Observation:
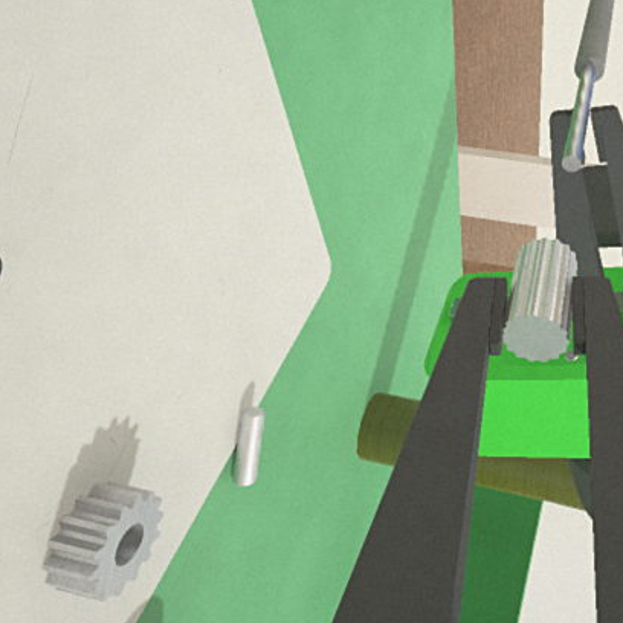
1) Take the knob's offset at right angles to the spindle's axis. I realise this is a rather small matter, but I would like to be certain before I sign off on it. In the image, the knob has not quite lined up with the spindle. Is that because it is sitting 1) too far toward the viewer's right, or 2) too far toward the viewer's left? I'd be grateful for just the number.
2

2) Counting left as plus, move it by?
-1.3 mm

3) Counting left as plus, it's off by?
1.3 mm

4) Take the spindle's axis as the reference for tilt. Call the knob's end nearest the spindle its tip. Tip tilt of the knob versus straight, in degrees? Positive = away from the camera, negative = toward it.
-2°

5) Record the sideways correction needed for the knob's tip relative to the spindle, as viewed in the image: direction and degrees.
Right, 2°

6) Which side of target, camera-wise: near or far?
Far.

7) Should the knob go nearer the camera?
Yes

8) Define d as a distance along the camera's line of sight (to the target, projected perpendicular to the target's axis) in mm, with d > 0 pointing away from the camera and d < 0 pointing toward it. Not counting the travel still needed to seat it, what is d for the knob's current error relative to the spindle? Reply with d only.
8.7
